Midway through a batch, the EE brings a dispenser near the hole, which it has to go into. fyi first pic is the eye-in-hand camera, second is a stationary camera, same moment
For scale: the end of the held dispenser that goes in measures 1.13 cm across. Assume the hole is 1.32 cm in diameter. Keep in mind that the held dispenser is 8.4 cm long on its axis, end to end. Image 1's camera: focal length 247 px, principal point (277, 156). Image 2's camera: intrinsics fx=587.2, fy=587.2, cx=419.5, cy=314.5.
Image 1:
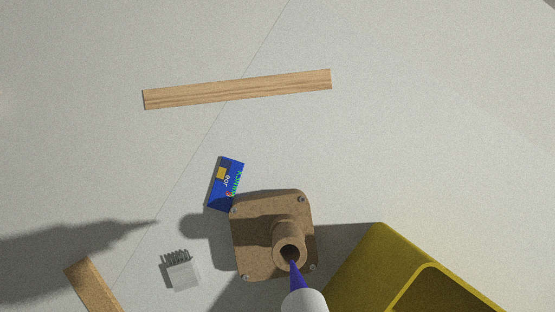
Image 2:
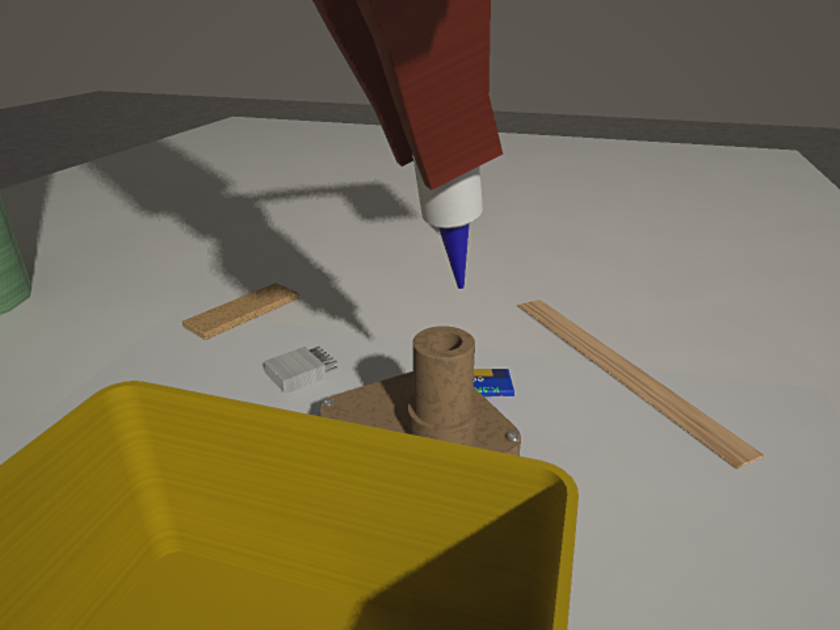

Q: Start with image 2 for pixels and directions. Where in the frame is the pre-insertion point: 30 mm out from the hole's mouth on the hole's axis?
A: (445, 264)

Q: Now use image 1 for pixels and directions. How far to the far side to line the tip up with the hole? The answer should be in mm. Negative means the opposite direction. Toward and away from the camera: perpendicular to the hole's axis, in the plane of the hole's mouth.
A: 5.7

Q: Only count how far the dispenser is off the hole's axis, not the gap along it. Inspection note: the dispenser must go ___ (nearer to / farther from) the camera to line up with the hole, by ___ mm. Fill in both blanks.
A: Farther from, 5.7 mm

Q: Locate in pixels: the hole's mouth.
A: (289, 254)

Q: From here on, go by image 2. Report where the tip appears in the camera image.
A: (460, 287)

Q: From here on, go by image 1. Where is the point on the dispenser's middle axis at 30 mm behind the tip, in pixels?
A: (303, 307)

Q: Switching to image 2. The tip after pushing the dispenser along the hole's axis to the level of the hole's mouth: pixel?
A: (459, 338)

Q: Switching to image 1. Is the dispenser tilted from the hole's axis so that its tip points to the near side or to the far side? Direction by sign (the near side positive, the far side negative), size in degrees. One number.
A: 11

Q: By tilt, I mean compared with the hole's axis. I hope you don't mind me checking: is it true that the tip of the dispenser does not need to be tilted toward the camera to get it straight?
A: Yes

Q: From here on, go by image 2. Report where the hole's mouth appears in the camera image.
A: (443, 341)

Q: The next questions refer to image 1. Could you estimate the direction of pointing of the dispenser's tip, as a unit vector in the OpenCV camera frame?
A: [-0.11, -0.24, 0.96]

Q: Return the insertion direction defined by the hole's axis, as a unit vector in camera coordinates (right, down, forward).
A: [0.00, -0.06, 1.00]

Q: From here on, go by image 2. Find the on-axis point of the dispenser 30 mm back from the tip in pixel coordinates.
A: (451, 209)

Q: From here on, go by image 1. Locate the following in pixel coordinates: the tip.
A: (291, 261)

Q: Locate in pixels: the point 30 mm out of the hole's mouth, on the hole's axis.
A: (292, 281)

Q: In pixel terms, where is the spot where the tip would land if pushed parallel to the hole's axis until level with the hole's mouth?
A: (289, 245)

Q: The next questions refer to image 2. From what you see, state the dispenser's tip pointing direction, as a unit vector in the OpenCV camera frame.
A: [0.14, 0.78, 0.61]

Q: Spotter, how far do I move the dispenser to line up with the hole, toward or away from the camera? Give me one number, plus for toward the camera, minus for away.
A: +2.0 mm

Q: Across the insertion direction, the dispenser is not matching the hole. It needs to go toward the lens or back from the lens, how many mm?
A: Toward the lens, 2.0 mm.
